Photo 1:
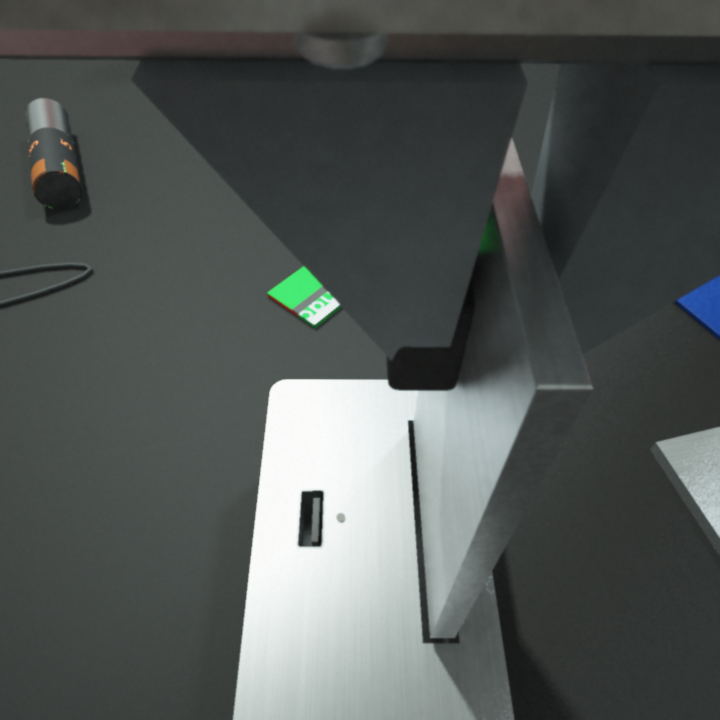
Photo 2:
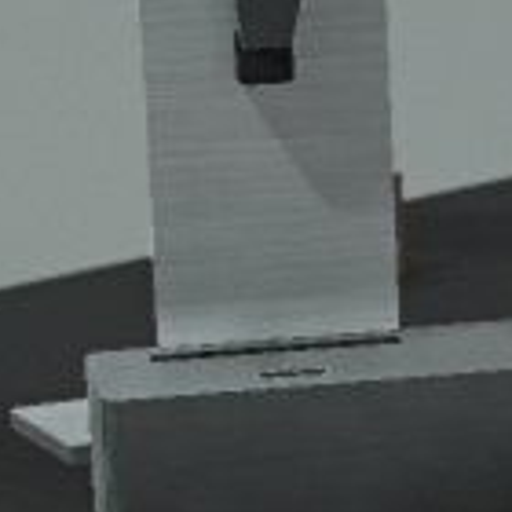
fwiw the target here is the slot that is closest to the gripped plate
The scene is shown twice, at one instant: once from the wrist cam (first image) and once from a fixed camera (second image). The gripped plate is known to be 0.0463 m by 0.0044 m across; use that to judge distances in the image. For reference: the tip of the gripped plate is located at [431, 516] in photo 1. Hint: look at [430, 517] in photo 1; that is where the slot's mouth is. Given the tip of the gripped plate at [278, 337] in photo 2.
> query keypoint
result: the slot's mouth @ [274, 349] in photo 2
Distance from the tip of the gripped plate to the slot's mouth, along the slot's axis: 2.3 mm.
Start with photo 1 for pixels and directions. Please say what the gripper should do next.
It's lined up and straight, so guide it straight in.
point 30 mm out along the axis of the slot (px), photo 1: [448, 443]
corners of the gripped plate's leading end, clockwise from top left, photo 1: [413, 421], [432, 421], [454, 638], [430, 638]
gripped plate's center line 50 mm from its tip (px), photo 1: [470, 366]
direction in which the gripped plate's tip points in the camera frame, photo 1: [-0.01, 0.63, 0.78]
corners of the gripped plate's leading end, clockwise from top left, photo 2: [157, 344], [395, 326], [399, 330], [160, 348]
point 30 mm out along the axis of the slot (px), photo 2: [267, 193]
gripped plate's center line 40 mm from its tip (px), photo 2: [268, 128]
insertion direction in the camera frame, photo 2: [0.06, 0.96, 0.26]
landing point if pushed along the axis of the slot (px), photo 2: [279, 349]
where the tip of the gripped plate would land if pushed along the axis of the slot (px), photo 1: [430, 521]

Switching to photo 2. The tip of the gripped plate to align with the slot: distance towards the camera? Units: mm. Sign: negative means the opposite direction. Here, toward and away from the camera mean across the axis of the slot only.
0
